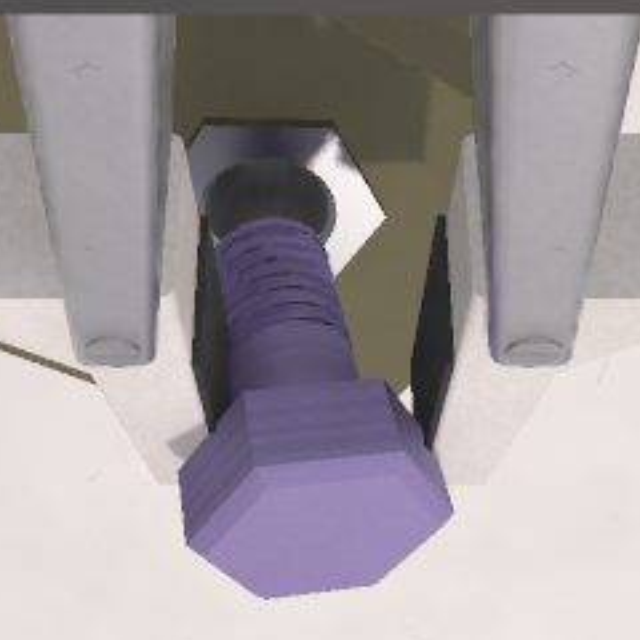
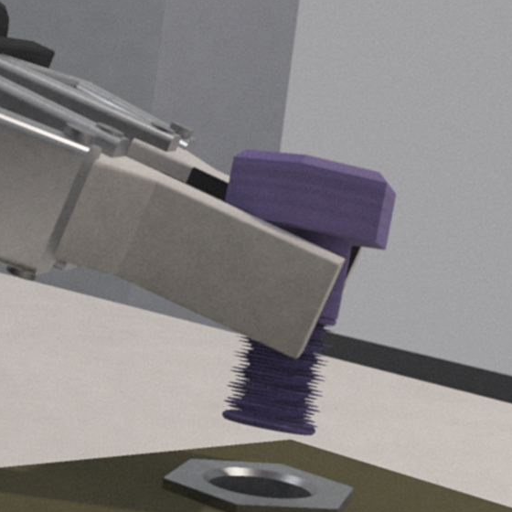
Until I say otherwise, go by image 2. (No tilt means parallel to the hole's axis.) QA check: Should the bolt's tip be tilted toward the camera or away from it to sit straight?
The tip should be tilted 7° away from the camera.

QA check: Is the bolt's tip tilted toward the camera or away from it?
The tip is tilted 7° toward the camera.

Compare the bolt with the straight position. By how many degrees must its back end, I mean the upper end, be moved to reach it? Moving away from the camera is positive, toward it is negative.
-7°

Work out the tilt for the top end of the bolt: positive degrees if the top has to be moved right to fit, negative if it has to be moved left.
-4°
